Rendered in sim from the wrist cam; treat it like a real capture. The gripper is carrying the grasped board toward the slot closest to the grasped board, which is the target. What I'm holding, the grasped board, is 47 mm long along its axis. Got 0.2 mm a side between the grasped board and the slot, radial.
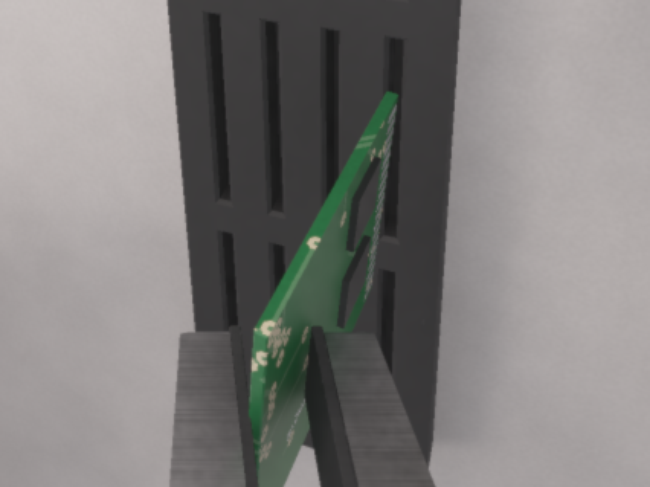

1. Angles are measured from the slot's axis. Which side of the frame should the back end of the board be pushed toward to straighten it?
Right
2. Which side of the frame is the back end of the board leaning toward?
Left
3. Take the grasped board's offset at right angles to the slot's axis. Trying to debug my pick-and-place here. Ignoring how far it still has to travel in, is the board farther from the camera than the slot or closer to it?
Farther
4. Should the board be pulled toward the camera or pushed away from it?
pulled
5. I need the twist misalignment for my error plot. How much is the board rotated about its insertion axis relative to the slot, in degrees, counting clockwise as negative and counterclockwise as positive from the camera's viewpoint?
-4.9°
